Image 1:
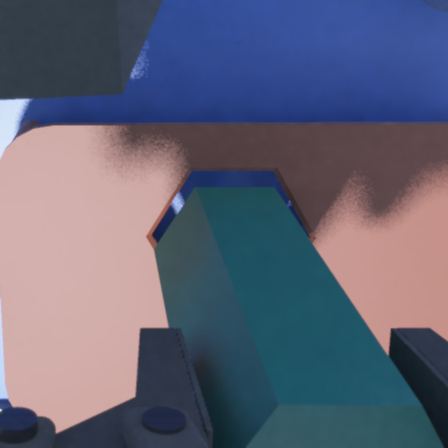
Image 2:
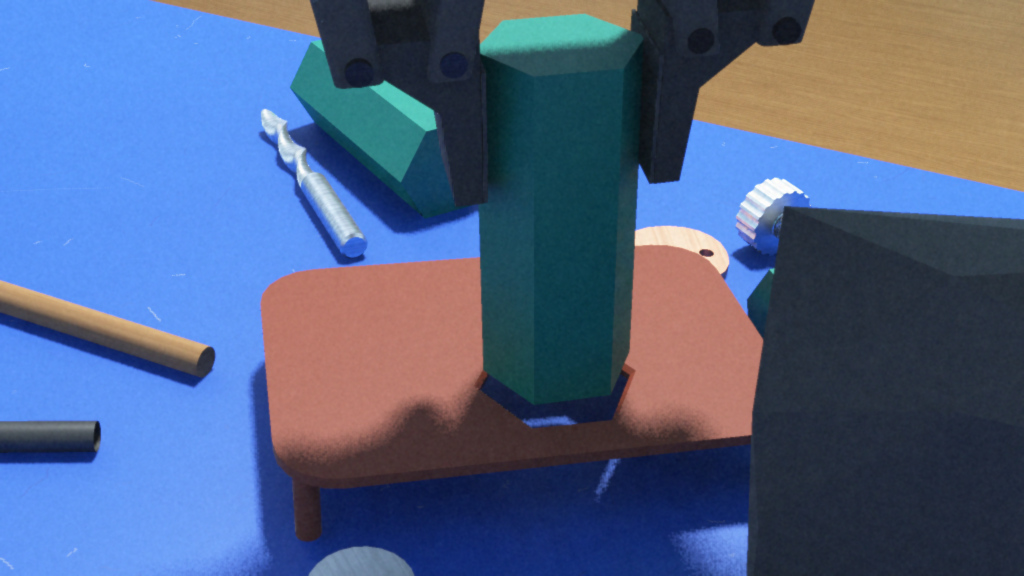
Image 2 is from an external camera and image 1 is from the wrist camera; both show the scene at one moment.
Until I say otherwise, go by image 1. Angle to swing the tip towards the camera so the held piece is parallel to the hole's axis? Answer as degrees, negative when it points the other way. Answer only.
-2
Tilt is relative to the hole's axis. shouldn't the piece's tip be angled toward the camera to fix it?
no
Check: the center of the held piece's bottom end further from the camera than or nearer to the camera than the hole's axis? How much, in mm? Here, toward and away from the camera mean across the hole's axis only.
1.1 mm further
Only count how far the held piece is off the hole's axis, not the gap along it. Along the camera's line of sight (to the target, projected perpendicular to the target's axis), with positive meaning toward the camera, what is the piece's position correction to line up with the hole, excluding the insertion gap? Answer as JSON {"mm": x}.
{"mm": 1.1}
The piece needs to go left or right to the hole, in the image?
Right
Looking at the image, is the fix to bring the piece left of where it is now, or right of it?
The fix is to bring it right.
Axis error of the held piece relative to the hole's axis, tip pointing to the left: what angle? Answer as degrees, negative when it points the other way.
3
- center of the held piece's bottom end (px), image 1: (230, 249)
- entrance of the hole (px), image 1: (230, 237)
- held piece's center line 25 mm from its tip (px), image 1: (257, 313)
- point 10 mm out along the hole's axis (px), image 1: (236, 257)
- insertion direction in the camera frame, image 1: [0.07, -0.29, 0.96]
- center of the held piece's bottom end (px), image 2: (557, 360)
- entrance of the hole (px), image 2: (556, 377)
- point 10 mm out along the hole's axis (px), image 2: (559, 337)
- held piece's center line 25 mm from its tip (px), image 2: (558, 254)
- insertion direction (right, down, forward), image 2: [-0.05, 0.83, 0.55]
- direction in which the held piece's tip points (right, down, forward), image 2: [0.01, 0.84, 0.54]
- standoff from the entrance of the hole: 3.4 mm
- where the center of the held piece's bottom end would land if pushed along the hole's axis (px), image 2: (555, 374)
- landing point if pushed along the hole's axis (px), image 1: (228, 242)
